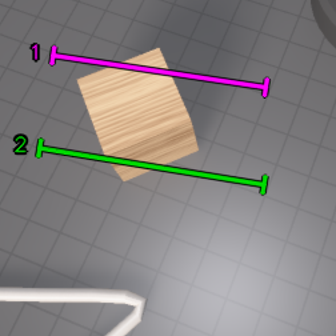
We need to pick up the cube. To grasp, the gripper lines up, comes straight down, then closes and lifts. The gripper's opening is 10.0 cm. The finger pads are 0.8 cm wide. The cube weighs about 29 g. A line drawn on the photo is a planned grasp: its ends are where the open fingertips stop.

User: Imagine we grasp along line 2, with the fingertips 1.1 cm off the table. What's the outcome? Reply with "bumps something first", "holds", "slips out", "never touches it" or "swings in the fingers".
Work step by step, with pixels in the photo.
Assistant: Open fingertips: (39, 148) and (264, 184)
Way in: clear.
The fingers overlap it by 2.5 cm from their tips.
They meet a corner or a slope.
That's too steep for friction to hold.
Answer: slips out
